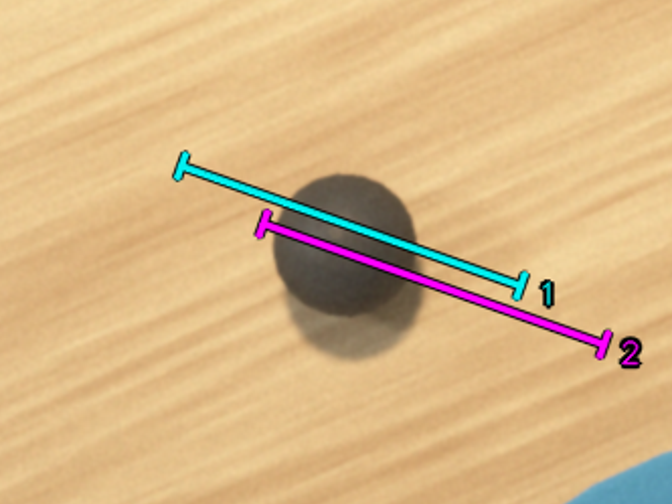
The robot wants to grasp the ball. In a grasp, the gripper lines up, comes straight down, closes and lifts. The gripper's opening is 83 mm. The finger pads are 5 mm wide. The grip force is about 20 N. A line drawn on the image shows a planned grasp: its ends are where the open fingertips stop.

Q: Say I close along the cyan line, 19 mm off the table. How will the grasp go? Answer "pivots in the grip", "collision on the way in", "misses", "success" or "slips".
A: success
